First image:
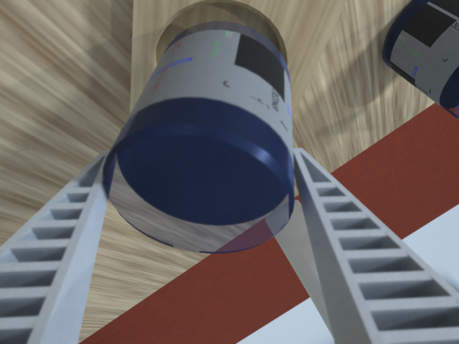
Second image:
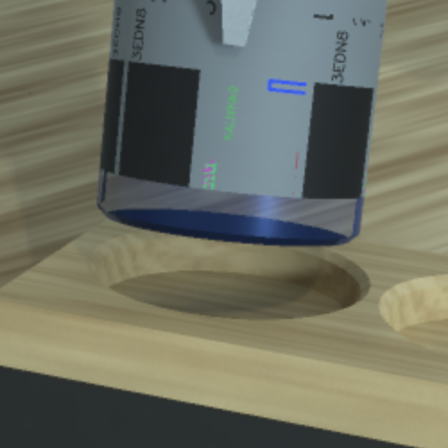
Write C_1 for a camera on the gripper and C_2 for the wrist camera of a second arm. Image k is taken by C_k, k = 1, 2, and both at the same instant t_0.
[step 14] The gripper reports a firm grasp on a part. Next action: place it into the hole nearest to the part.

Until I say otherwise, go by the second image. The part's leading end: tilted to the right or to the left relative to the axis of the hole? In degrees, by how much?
1° left

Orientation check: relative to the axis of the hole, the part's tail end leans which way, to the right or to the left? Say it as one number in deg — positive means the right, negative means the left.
+1

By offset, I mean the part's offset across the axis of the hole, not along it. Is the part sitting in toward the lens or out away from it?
in

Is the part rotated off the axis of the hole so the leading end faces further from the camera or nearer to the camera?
nearer
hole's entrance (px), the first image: [219, 72]
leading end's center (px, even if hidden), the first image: [224, 86]
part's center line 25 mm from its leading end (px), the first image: [216, 117]
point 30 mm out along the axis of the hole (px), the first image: [222, 107]
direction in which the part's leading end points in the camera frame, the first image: [0.11, -0.71, 0.70]
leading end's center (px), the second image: [228, 226]
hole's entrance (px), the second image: [230, 269]
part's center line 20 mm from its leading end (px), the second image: [237, 140]
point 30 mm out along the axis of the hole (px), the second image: [240, 145]
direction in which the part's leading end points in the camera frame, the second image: [-0.11, 0.98, 0.15]
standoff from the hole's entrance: 11.0 mm
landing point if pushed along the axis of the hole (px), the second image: [224, 271]
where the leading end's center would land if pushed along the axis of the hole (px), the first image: [223, 74]

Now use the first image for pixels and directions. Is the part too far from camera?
Yes

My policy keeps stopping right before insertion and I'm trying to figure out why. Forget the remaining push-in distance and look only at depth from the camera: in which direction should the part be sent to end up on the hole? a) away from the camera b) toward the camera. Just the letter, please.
b

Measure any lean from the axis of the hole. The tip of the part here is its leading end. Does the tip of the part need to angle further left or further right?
Further left

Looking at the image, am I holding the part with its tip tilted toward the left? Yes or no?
No
